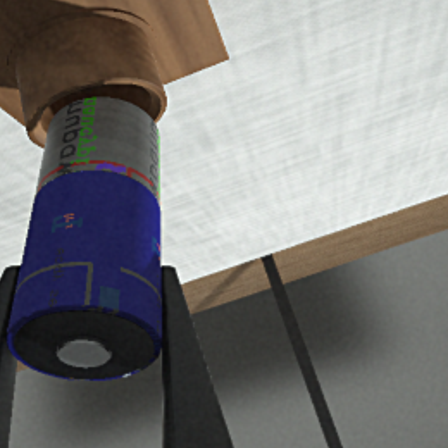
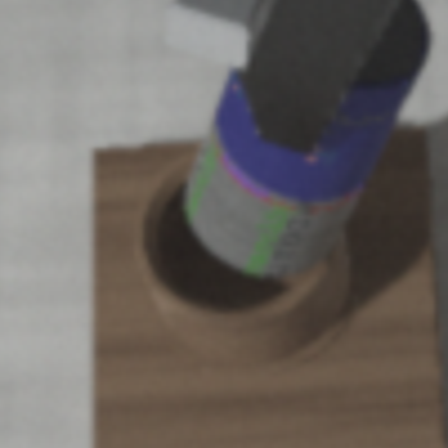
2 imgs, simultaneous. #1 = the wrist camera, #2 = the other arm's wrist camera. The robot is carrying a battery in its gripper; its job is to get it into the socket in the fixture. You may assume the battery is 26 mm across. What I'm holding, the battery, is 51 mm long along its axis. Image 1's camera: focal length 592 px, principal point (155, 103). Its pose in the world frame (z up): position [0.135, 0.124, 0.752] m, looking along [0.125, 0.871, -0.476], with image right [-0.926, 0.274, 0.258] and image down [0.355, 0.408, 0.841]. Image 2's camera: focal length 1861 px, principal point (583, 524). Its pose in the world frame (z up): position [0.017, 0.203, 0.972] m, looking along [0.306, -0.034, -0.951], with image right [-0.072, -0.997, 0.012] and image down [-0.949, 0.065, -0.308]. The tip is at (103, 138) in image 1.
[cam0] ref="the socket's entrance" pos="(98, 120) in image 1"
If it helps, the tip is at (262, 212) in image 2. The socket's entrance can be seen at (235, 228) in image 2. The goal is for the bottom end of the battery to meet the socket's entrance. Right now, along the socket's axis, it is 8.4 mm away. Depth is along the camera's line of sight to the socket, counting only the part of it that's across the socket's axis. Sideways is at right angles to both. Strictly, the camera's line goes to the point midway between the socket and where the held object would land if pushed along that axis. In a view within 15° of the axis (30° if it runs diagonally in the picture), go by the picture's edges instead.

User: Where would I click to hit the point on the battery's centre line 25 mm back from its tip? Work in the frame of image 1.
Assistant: (95, 226)
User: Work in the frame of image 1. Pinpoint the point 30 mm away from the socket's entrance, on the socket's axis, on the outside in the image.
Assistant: (127, 235)
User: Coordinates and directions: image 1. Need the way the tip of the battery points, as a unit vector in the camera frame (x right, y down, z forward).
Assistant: [0.00, -0.65, 0.76]
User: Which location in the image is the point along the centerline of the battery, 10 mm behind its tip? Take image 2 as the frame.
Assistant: (277, 177)
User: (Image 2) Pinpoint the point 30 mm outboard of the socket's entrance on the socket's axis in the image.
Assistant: (204, 141)
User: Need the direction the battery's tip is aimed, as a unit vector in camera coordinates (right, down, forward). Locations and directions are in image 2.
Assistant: [-0.39, 0.44, 0.81]
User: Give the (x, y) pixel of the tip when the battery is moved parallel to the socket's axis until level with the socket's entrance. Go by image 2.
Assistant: (269, 235)
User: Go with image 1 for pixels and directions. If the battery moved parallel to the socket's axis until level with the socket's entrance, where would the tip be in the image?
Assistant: (96, 108)
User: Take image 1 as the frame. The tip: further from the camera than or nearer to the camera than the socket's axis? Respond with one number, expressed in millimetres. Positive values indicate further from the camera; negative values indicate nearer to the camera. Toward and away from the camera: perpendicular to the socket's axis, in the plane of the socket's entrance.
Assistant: -6.0
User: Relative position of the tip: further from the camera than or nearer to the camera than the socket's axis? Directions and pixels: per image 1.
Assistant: Nearer
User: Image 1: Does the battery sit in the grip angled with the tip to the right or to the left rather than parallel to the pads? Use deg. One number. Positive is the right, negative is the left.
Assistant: 0
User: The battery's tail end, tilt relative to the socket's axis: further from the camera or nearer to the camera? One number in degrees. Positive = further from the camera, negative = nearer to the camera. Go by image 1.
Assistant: -21
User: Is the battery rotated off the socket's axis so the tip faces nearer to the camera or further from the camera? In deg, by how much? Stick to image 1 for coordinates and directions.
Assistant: 21° further
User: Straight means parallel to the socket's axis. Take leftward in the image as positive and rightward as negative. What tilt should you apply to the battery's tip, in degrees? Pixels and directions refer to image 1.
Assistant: 13°
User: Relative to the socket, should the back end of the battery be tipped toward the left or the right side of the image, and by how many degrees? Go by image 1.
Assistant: Toward the right side, 13 degrees
